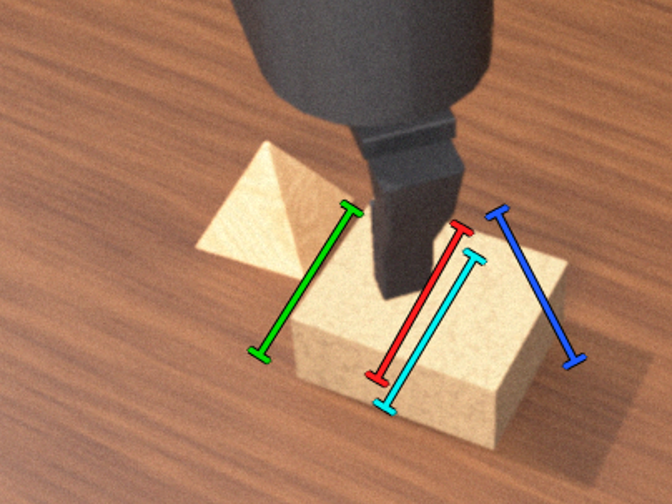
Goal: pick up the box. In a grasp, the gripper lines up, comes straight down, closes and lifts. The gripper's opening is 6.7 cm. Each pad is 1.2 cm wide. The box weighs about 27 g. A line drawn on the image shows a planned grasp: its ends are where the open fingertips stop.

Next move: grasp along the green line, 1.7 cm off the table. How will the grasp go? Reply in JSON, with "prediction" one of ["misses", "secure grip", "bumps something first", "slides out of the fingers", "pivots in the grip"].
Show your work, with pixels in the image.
Open fingertips: (259, 355) and (351, 208)
Way in: clear.
Between the pads: nothing. They close 0.2 cm to the side of it.
Answer: {"prediction": "misses"}
